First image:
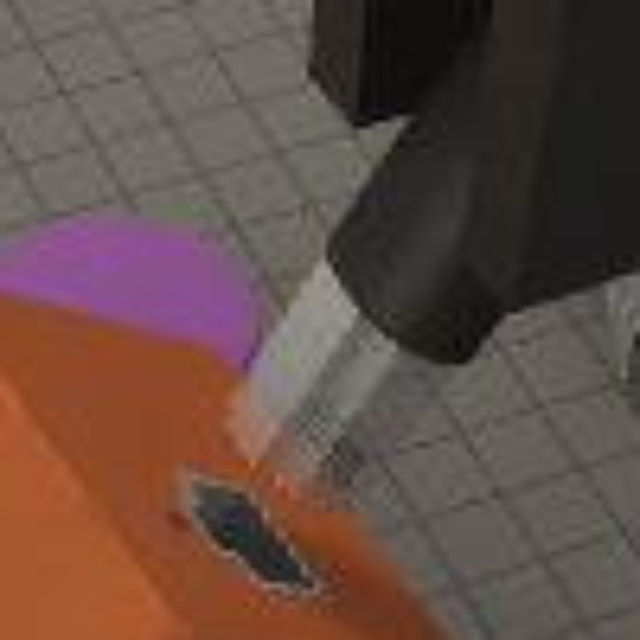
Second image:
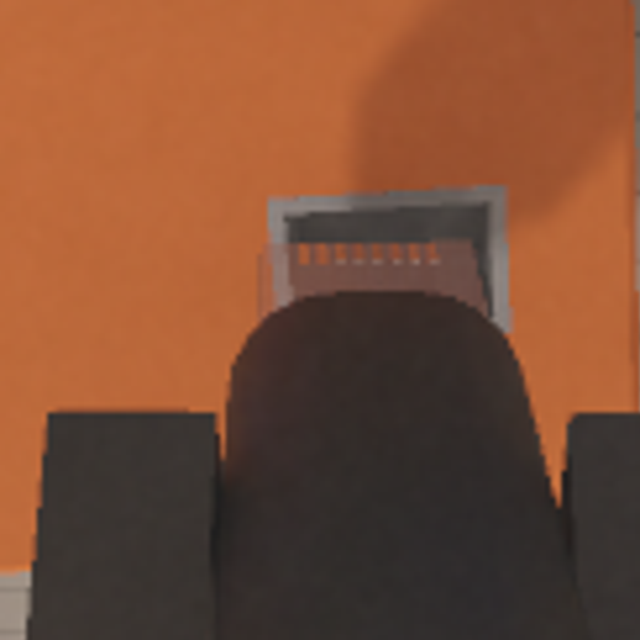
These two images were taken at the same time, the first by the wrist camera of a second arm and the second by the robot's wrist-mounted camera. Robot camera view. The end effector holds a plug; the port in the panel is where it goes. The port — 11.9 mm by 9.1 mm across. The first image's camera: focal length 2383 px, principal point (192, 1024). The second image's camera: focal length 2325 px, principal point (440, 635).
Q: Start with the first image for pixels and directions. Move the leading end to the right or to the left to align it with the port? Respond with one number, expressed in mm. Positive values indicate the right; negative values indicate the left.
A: 1.0
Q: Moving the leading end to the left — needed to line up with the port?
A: No
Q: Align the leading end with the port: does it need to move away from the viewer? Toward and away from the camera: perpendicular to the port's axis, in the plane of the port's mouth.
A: No
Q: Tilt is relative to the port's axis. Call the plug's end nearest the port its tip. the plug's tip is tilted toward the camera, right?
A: no
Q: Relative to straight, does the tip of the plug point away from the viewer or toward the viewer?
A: away
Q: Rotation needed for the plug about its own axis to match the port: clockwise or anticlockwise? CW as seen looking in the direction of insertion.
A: Anticlockwise
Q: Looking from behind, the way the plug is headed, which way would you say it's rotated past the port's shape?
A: Clockwise.
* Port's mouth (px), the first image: (249, 534)
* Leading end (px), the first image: (288, 458)
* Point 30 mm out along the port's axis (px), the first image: (475, 222)
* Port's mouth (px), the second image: (390, 266)
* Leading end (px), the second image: (366, 298)
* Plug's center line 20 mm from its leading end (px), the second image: (380, 435)
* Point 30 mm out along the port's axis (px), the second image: (396, 437)
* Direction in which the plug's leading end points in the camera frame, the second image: [-0.06, -0.45, 0.89]
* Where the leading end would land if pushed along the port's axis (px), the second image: (366, 266)
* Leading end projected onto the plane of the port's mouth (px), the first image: (242, 523)
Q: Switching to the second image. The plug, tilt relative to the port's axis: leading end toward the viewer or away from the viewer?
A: Toward
